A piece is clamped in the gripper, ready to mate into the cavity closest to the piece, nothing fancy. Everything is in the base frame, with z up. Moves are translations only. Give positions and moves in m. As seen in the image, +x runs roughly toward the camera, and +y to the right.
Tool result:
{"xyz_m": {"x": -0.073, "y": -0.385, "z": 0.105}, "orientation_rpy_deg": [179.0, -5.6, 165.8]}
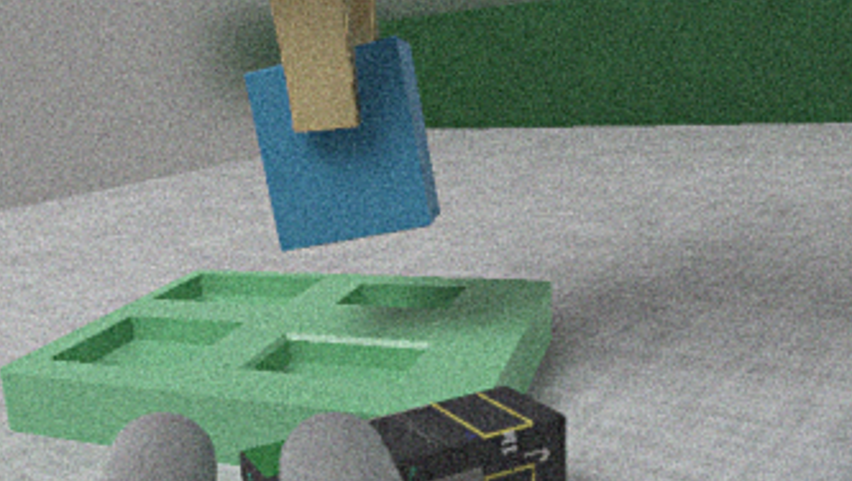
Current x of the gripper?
-0.073
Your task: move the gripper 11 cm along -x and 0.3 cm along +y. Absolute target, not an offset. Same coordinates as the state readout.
{"x": -0.183, "y": -0.382, "z": 0.105}
